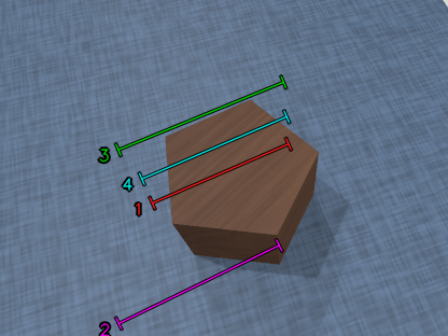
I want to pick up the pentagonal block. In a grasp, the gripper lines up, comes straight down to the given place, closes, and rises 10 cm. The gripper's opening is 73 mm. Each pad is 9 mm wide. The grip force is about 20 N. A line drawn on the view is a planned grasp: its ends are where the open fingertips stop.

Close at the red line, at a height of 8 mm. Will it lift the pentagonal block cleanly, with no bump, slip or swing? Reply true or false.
true
